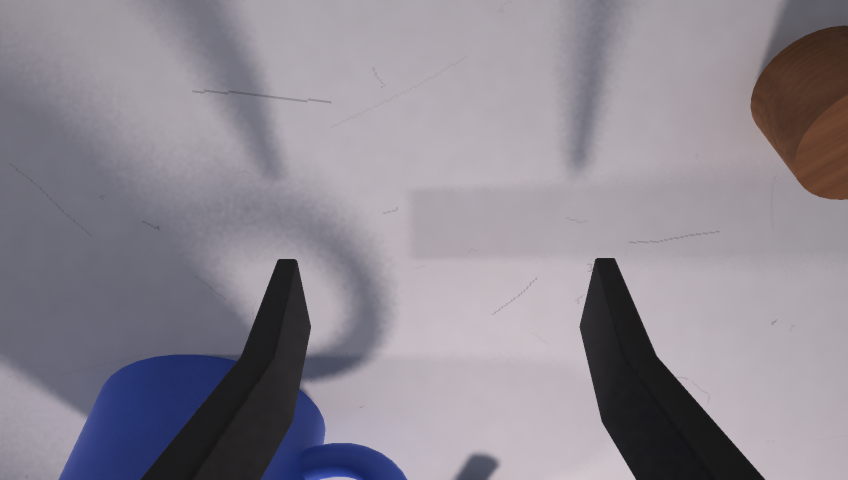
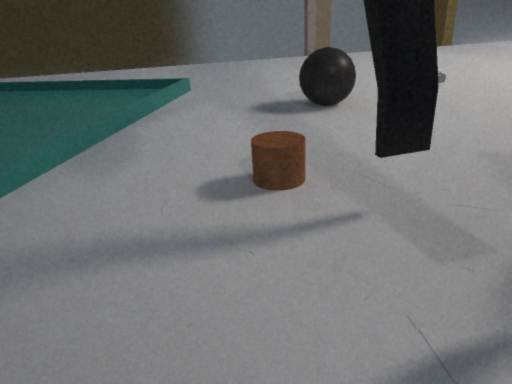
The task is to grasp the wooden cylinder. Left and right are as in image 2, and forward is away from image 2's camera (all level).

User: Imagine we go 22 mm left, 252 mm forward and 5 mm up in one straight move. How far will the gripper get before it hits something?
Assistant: About 156 mm
